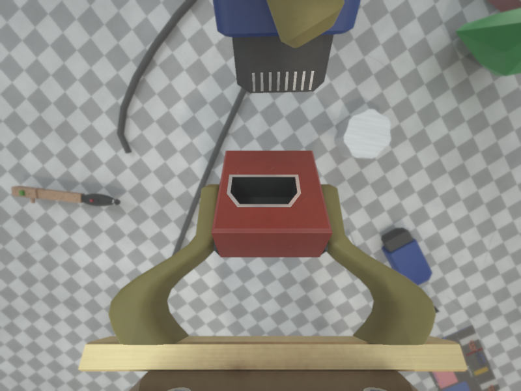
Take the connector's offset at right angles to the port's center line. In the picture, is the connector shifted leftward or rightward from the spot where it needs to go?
It's shifted rightward.
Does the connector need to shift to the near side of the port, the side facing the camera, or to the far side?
near
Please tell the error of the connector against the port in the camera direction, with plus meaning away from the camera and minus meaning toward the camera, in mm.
+8.6 mm
